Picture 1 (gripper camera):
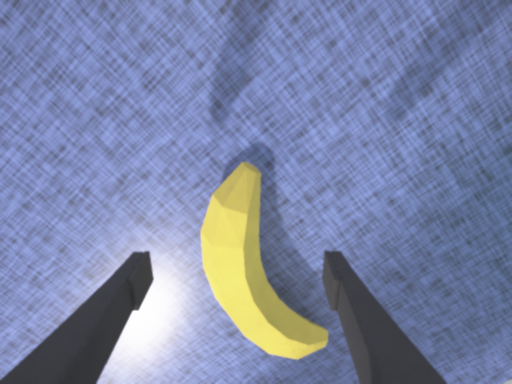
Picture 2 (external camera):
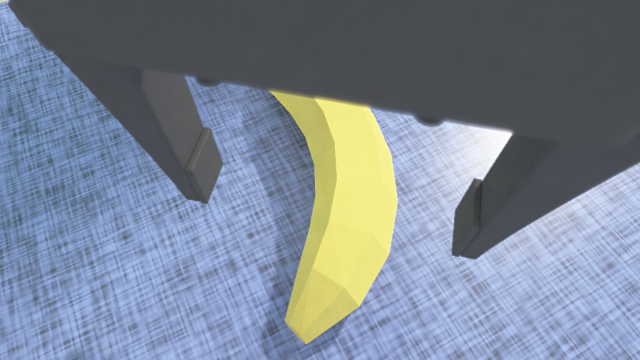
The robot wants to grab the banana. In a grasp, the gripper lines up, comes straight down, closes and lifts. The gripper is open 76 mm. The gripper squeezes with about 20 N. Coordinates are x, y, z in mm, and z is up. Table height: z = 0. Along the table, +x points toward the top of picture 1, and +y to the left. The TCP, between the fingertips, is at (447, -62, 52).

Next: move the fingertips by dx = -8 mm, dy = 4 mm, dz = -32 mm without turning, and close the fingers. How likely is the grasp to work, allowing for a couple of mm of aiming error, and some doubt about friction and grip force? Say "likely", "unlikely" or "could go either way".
could go either way
